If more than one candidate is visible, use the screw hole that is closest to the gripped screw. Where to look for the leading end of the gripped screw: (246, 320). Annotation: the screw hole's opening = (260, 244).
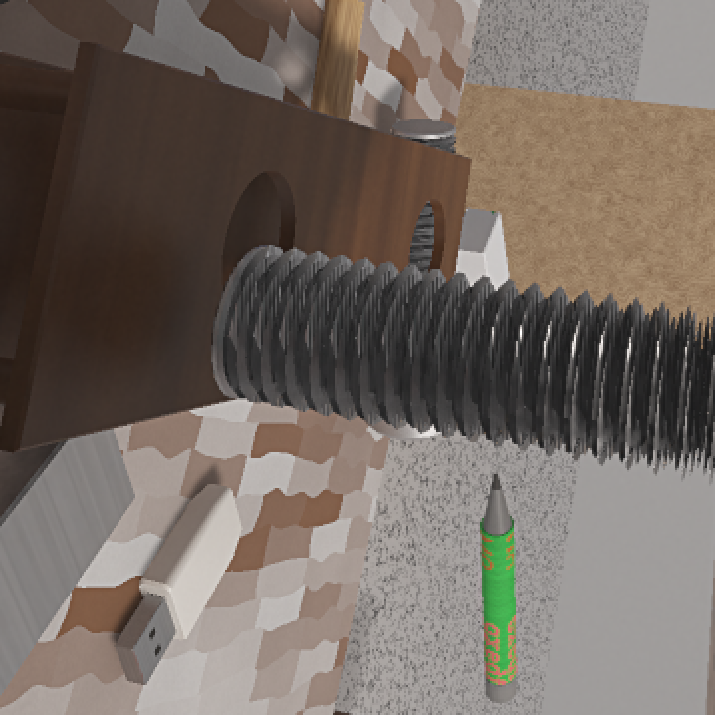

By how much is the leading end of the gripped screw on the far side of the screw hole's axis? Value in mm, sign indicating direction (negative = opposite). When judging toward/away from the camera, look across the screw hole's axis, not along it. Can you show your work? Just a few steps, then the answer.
Tip at (246, 320), screw hole at (260, 244)
Gap along the axis ≈ 8.1 mm
Pushed straight in, it lands at (190, 311)
Its miss has a component of 54.2 px to the near side
Scale that way ≈ 3.49 px/mm
Offset = 54.2 / 3.49 = 15.5 mm
Final answer: -15.5

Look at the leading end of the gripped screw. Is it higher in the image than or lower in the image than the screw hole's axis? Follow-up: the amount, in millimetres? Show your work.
Tip at (246, 320), screw hole at (260, 244)
Gap along the axis ≈ 8.1 mm
Pushed straight in, it lands at (190, 311)
Its miss has a component of 76.3 px toward the bottom of the picture
Scale that way ≈ 7.49 px/mm
Offset = 76.3 / 7.49 = 10.2 mm
Final answer: lower, 10.2 mm

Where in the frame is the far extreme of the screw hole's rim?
(292, 251)

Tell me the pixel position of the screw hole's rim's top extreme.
(276, 171)

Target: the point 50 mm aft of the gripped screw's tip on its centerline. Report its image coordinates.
(630, 381)

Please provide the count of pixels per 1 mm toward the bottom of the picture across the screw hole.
7.0

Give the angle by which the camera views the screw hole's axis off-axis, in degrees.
63°
